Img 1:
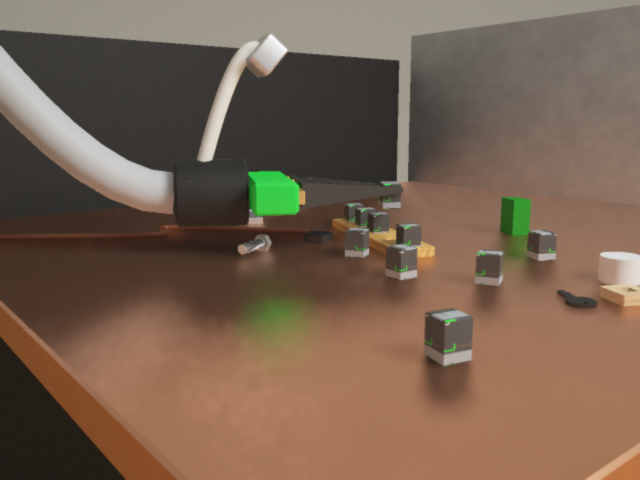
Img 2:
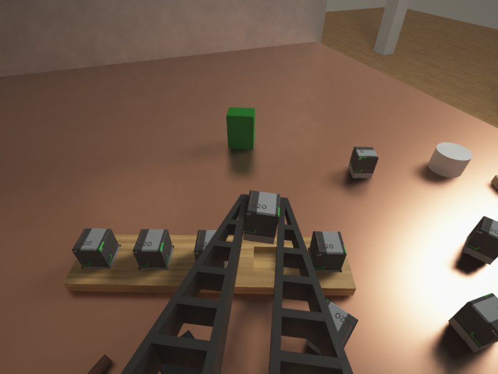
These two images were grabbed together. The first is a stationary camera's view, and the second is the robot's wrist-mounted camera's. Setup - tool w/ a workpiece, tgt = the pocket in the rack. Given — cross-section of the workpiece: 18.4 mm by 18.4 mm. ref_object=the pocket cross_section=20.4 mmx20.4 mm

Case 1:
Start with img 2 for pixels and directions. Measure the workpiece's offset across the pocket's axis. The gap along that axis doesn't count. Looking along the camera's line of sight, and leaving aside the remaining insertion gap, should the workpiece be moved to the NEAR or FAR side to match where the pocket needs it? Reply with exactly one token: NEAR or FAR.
FAR
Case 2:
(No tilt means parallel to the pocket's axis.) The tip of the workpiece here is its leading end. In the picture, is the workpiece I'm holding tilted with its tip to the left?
Yes
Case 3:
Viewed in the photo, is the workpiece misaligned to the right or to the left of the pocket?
Left
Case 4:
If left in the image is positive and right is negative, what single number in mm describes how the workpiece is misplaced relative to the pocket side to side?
+7 mm
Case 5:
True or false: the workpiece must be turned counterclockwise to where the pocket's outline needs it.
True
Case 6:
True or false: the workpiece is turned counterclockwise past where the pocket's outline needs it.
False
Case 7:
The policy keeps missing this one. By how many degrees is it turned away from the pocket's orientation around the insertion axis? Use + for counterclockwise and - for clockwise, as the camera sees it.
-6°
